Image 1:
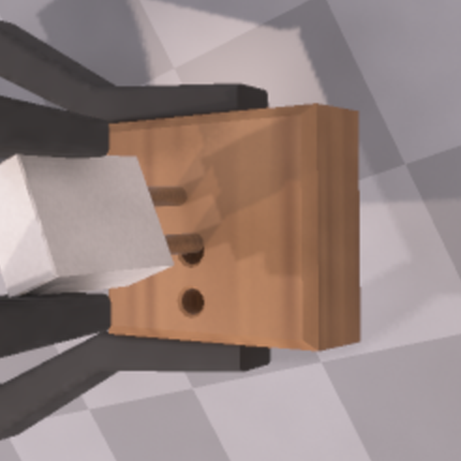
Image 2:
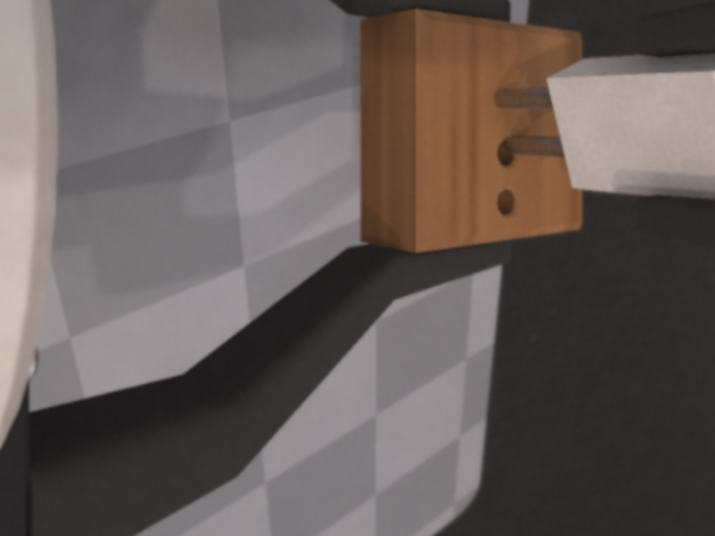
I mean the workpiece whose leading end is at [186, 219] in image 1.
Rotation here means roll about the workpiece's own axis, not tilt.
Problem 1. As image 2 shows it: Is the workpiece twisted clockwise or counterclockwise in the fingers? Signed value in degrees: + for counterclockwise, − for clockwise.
21
